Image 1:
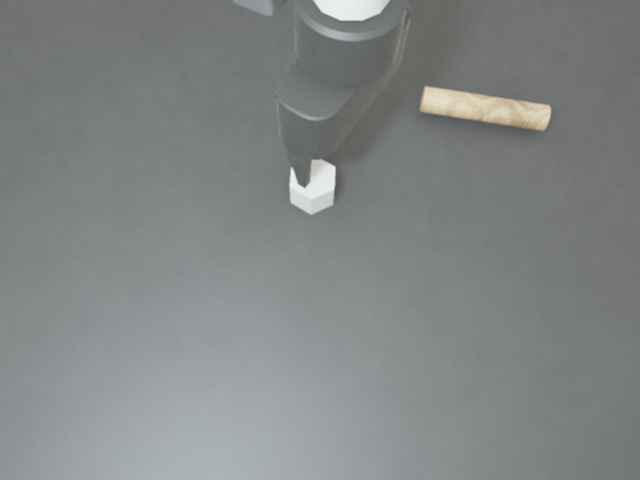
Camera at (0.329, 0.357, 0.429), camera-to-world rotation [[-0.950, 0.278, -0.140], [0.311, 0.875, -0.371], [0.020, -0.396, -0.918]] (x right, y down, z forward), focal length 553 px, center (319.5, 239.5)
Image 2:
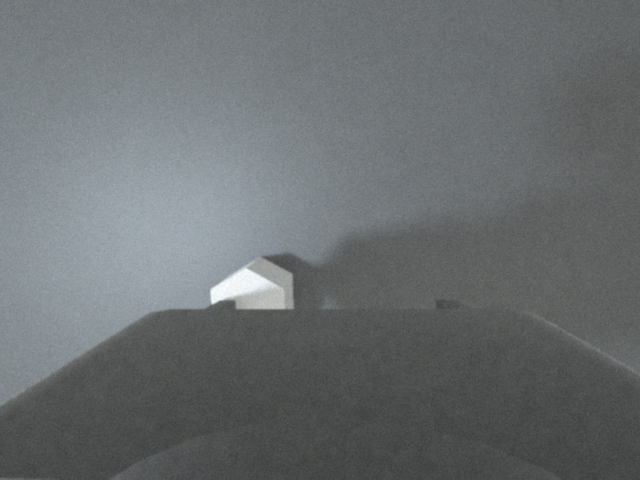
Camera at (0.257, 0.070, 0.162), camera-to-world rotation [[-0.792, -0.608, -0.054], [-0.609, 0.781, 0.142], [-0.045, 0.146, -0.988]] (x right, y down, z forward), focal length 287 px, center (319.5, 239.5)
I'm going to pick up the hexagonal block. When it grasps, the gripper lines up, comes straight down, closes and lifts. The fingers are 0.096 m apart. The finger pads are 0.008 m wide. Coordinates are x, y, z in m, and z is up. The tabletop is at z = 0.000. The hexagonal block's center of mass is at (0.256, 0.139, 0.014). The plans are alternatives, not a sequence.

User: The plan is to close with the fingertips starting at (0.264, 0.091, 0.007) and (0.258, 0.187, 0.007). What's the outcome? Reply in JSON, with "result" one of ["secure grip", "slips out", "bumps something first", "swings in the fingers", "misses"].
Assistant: {"result": "secure grip"}

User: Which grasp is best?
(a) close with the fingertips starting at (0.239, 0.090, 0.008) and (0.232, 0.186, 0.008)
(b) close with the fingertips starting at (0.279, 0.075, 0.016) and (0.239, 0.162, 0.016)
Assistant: (b)

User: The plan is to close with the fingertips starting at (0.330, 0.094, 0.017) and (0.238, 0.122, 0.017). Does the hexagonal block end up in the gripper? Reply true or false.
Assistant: false

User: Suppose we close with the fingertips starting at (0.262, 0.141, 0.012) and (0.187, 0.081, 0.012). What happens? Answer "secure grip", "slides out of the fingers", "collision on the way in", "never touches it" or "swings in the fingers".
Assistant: collision on the way in

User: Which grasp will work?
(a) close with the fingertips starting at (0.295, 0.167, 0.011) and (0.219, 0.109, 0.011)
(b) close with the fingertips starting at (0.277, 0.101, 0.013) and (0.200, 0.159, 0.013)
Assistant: (a)

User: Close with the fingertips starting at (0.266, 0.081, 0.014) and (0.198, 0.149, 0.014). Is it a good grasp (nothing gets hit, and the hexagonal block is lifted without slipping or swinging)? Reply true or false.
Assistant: false

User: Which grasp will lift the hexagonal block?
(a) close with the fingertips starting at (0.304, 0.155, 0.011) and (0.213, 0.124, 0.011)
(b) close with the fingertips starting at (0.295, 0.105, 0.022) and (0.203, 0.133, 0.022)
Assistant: (a)

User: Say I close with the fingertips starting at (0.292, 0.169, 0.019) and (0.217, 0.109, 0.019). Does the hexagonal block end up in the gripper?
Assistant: Yes

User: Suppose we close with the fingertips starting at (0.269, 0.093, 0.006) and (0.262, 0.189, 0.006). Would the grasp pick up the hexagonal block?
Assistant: Yes.
